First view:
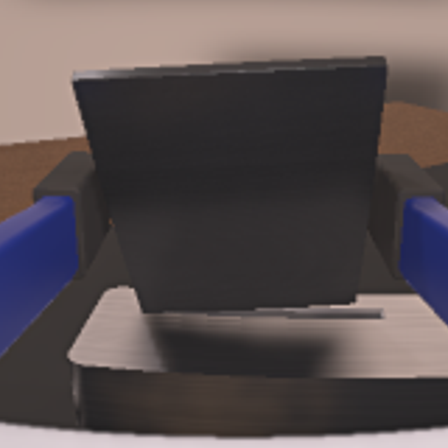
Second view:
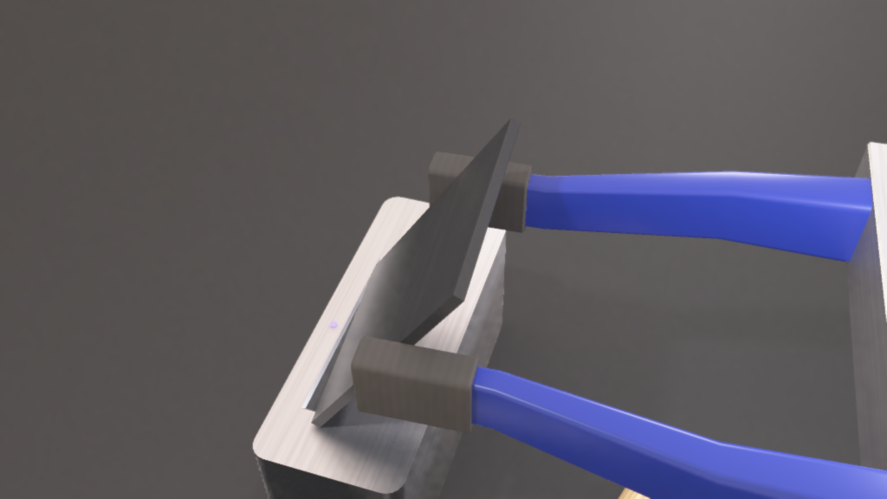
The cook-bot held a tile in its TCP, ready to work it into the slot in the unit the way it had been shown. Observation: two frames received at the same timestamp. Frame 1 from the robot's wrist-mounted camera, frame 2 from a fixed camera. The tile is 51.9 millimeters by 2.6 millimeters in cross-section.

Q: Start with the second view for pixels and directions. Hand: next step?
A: Tilt the tile's top 27° to the left and 17° away from the viewer, pivoting on its bottom. Roll it 4° clockwise, as seen from its top. Shift the tile 1.6 mm to the right and 5.8 mm away from the viewer. Then push it straight in.
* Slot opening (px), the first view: (272, 312)
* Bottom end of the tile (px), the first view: (248, 306)
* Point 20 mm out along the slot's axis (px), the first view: (274, 237)
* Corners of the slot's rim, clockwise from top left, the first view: (165, 303), (380, 309), (382, 317), (162, 311)
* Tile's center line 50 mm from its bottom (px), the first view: (236, 165)
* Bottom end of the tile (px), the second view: (348, 341)
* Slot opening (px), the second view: (353, 329)
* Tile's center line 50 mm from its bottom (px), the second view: (437, 253)
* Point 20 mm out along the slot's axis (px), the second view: (346, 279)
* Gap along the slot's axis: 2.2 mm
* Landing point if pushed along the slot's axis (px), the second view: (349, 347)
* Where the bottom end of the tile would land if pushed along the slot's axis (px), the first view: (248, 314)
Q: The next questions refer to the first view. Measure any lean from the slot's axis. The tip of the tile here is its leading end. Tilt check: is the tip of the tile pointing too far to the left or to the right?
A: right
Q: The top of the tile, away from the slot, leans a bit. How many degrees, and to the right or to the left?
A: 2° to the left
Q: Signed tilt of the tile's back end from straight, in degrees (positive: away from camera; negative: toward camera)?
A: -32°
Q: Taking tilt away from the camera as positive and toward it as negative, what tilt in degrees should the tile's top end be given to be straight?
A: +32°
